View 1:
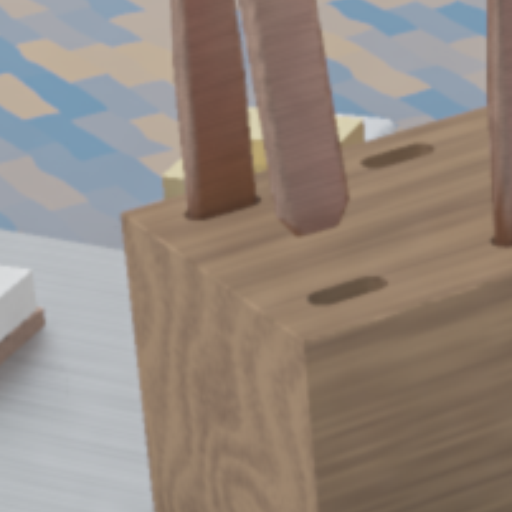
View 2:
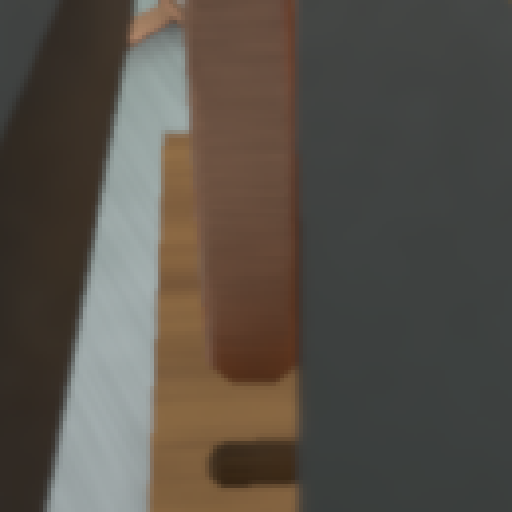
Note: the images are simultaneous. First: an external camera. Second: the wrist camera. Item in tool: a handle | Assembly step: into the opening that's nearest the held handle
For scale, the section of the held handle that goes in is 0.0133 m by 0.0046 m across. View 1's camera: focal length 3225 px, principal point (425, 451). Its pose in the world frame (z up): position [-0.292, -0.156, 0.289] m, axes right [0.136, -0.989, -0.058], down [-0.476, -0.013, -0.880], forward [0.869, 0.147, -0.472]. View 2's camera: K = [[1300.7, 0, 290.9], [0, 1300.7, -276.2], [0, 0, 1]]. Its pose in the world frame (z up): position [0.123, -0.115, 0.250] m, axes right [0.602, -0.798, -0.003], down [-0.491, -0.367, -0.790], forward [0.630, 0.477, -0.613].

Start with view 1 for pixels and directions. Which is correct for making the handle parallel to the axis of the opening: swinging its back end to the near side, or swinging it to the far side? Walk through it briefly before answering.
If it were straight, the handle would be seen about 66° from end-on
It's seen about 75° from end-on
Its back end leans 75 - 66 = 9° to the far side, so its lower end points to the near side
So: near side
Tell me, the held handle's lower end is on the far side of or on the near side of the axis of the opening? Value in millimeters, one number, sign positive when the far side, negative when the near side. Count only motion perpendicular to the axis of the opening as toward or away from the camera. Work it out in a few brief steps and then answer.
View 1: lower end at (316, 230), opening at (347, 290)
View 2: lower end at (254, 374), opening at (260, 463)
Let g be the gap along the axis, d the offset away from view 1's camera, and s the offset to the right in view 1
s ≈ -4.2 mm
In view 1 it looks 10.4 mm out along the axis: 0.9 g + 0.43 d = 10.4
In view 2 it looks 10.7 mm out along the axis: 0.39 g + 0.8 d - 0.45 s = 10.7
Solving: g = 8.2 mm, d = 7.0 mm
So: 7.0
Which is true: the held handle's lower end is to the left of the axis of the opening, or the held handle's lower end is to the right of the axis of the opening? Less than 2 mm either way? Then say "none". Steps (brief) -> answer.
Lower end at (316, 230), opening at (347, 290)
Gap along the axis ≈ 8.2 mm
Pushed straight in, it lands at (320, 275)
Its miss has a component of 25.3 px left
Scale that way ≈ 6.01 px/mm
Offset = 25.3 / 6.01 = 4.2 mm
So: left
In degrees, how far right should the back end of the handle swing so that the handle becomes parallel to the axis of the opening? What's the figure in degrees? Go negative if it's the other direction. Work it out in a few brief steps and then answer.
Lower end at (316, 230)
30 mm back along its center line: (286, 54)
If it were straight, that would be at (303, 61)
The difference has a component of 16.0 px left
At about 6.16 px/mm, that's 16.0 / 6.16 = 2.6 mm
Its back end leans asin(2.6 / 30) = 5° that way, so its lower end points right
So: 5
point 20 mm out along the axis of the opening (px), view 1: (338, 179)
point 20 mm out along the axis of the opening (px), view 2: (257, 393)
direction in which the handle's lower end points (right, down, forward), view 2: [0.01, 0.89, 0.47]
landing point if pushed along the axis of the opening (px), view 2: (255, 402)
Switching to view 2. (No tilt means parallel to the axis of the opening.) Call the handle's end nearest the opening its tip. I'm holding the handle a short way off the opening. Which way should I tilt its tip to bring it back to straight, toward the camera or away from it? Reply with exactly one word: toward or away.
away
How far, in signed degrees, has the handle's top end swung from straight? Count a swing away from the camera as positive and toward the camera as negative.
+10°
